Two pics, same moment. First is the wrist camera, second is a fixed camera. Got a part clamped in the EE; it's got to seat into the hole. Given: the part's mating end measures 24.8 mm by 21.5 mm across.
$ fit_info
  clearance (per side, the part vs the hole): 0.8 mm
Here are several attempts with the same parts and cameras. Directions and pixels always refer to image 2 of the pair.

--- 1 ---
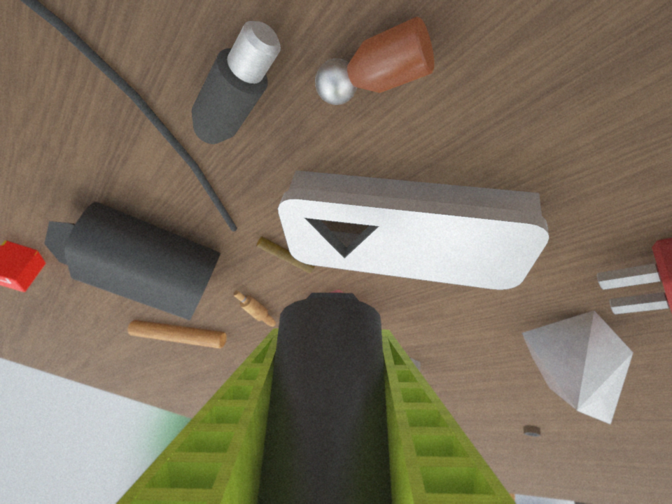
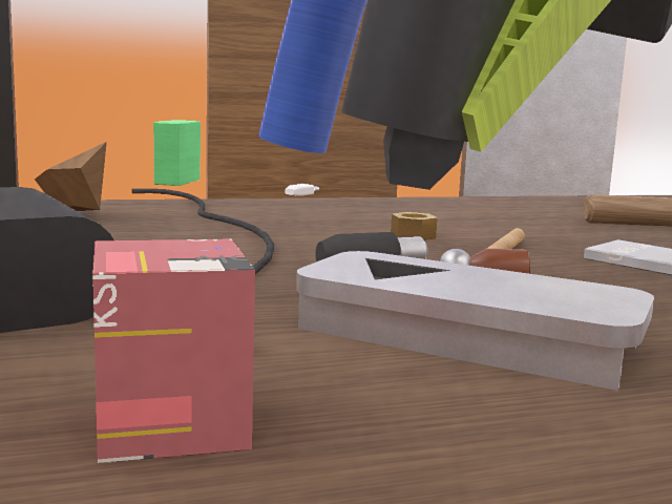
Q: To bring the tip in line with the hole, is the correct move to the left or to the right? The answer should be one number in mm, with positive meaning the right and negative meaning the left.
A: 0
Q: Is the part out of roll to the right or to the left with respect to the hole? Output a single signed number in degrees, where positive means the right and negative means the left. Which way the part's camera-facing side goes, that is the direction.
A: -2.9
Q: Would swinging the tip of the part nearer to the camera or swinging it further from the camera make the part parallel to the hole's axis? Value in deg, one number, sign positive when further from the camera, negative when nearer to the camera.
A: -0.4
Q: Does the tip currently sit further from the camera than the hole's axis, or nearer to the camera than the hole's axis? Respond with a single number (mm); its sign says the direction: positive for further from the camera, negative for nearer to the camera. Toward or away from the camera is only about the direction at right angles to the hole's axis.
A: -4
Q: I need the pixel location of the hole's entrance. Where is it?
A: [397, 269]
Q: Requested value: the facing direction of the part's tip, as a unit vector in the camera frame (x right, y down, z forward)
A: [-0.23, 0.95, 0.22]

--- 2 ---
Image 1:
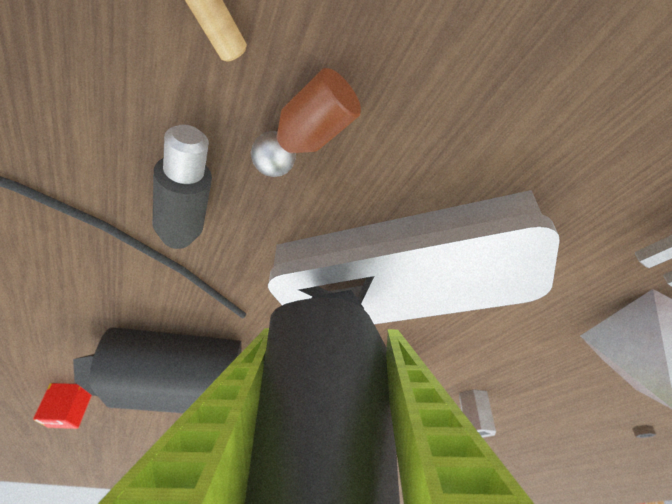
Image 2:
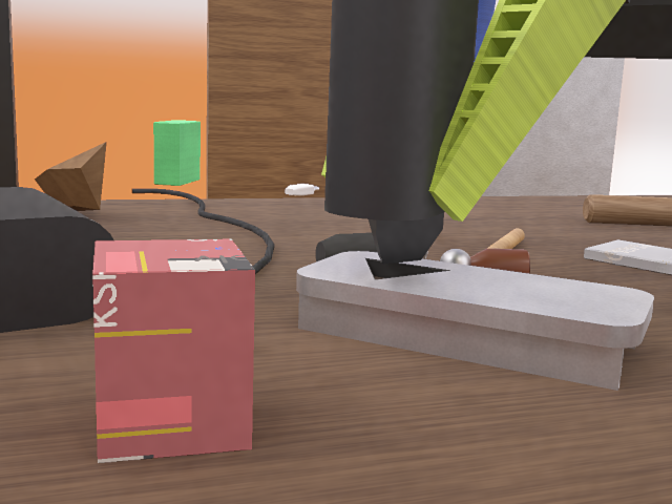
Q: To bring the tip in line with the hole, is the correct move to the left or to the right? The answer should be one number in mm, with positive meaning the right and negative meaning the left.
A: 1
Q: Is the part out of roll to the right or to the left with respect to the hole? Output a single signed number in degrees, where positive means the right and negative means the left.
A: -0.6
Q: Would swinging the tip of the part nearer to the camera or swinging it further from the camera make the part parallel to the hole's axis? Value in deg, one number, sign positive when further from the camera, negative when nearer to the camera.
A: 0.0
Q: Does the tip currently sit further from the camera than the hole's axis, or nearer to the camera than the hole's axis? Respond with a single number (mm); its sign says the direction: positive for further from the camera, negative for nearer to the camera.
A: 2
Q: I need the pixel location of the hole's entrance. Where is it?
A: [397, 269]
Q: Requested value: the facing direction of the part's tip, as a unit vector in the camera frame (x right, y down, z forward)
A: [-0.04, 0.98, 0.21]

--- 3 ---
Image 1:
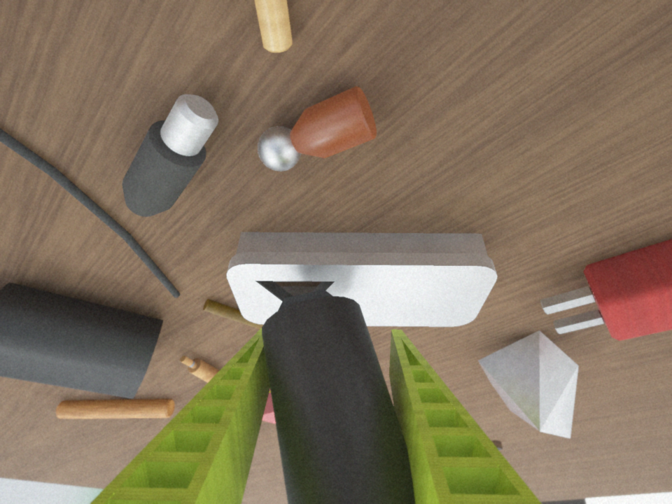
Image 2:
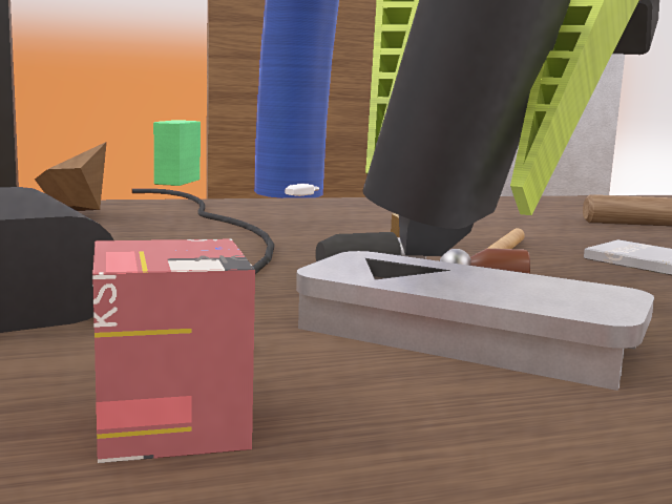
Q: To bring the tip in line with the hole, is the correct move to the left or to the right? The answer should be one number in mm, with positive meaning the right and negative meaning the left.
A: -5
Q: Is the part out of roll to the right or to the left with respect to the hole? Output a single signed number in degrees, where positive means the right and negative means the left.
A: 0.0
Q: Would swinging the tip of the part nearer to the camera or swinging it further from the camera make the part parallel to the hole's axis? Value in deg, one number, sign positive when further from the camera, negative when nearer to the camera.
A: -7.0
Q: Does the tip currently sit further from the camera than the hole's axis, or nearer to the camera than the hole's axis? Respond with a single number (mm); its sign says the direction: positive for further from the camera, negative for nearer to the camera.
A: 3
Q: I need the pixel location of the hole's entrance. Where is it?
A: [397, 269]
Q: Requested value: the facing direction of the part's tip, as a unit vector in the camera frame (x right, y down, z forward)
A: [-0.26, 0.90, 0.33]
